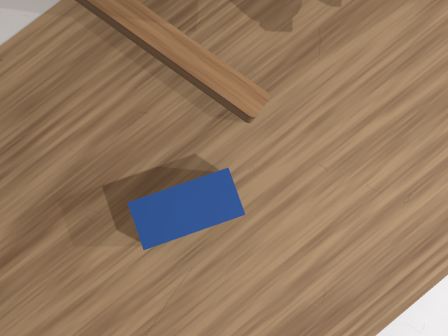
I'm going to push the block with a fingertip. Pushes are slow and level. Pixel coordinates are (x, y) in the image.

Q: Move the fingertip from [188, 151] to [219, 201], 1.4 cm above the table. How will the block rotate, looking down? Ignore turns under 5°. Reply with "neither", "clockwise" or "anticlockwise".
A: clockwise
